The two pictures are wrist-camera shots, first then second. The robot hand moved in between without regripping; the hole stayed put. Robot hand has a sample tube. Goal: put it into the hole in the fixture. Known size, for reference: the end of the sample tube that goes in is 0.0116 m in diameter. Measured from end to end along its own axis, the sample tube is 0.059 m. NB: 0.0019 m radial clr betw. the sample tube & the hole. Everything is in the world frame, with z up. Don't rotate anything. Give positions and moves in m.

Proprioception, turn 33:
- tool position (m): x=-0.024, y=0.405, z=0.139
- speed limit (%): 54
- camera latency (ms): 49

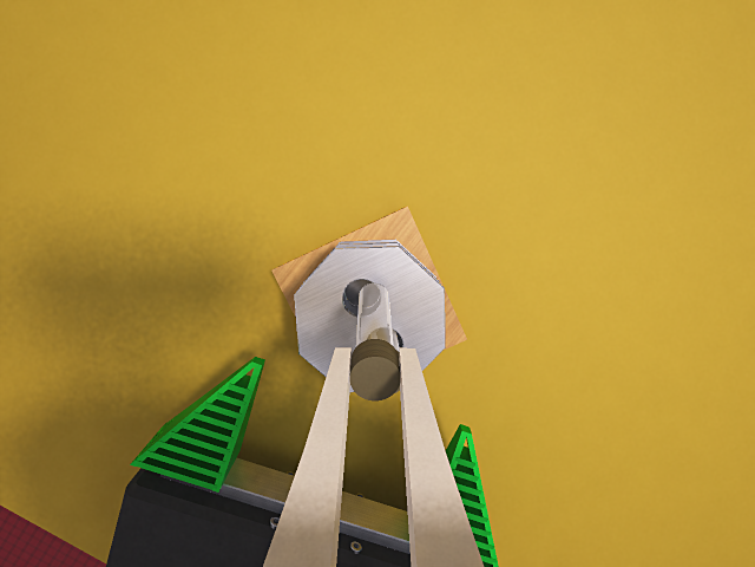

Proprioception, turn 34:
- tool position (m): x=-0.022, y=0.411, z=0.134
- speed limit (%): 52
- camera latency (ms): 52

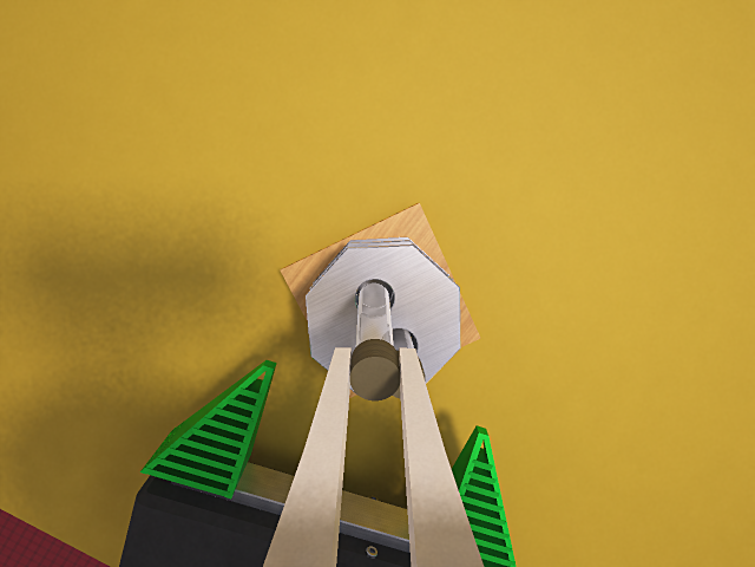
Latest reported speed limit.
52%
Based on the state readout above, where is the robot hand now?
x=-0.022, y=0.411, z=0.134
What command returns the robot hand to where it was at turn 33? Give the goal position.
x=-0.024, y=0.405, z=0.139
